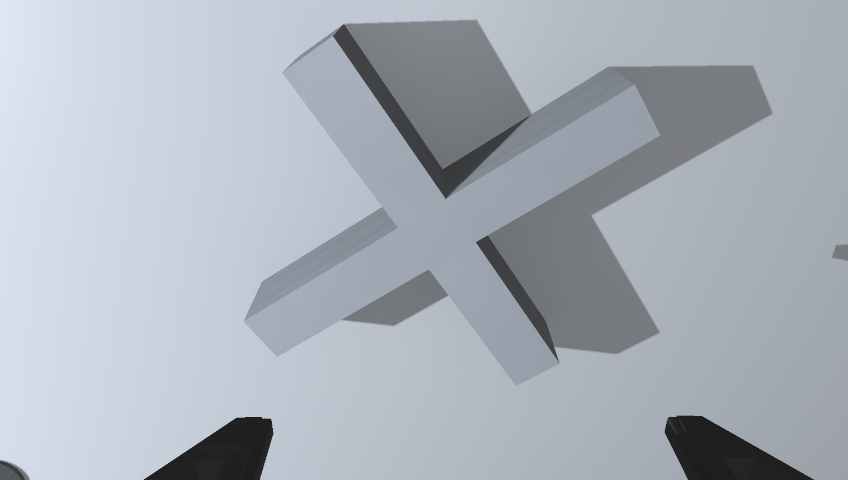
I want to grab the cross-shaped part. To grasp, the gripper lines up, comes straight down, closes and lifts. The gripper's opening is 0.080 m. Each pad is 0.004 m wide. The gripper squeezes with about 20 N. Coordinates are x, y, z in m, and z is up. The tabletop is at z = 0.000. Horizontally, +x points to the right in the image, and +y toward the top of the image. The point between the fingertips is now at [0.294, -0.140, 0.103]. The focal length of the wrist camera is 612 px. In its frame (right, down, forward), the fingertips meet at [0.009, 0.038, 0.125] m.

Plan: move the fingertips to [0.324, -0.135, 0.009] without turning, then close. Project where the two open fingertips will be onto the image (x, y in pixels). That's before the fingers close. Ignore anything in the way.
[419, 214] and [655, 214]

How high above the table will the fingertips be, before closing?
0.009 m

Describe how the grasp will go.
A finger hits the cross-shaped part on the way in.

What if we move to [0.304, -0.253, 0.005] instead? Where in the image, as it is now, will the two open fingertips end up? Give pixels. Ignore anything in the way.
[373, 464] and [559, 463]

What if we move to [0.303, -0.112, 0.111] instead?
[296, 336] and [759, 335]

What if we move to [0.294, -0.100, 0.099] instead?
[253, 240] and [695, 239]
